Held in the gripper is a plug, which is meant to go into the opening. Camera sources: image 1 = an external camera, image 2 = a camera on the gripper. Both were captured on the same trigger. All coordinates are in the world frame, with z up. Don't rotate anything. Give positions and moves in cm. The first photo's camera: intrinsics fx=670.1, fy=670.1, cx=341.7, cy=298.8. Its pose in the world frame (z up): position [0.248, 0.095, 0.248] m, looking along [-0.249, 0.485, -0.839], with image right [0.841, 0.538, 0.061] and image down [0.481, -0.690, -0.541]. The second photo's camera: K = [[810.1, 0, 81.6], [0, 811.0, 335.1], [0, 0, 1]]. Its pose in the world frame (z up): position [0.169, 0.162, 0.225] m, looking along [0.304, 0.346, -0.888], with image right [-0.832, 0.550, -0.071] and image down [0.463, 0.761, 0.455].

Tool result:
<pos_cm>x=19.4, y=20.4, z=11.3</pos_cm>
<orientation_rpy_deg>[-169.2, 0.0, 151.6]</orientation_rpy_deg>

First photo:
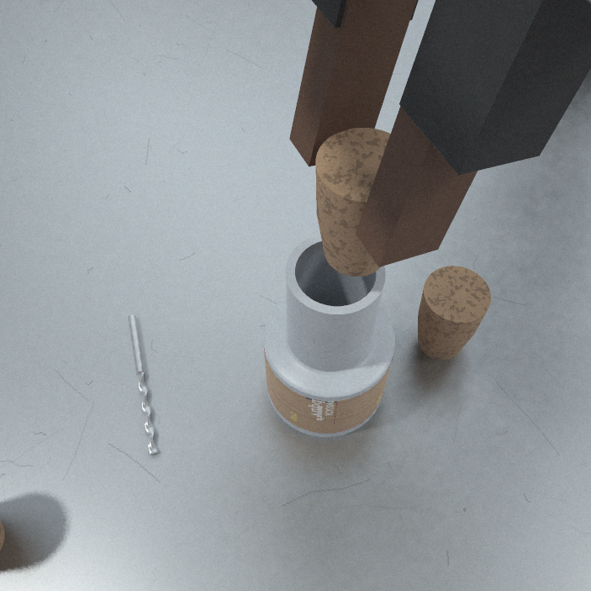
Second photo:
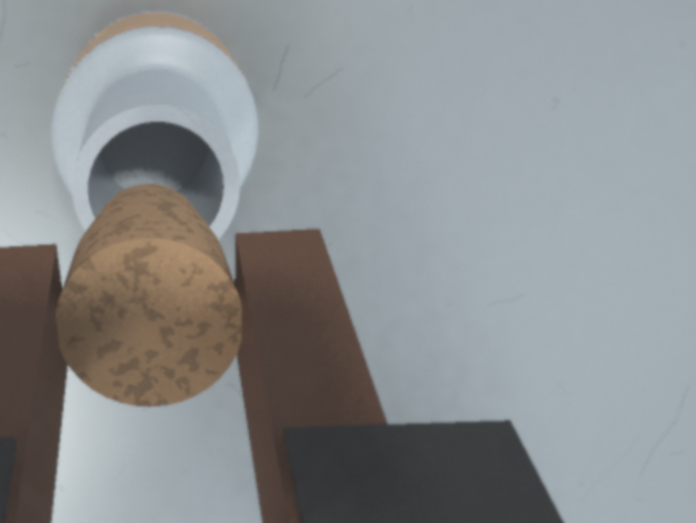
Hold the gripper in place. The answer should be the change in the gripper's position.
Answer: x=0.0, y=0.0, z=0.0
